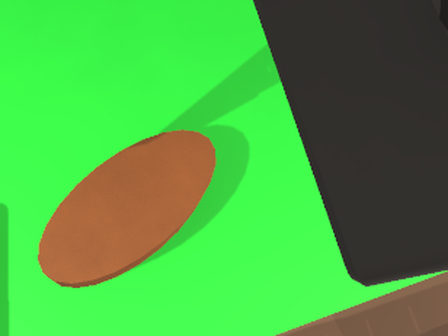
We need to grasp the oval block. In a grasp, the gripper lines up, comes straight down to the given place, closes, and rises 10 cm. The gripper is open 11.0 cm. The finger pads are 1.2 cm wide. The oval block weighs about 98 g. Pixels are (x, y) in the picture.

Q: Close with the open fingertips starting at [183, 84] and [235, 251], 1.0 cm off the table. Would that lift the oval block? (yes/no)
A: no
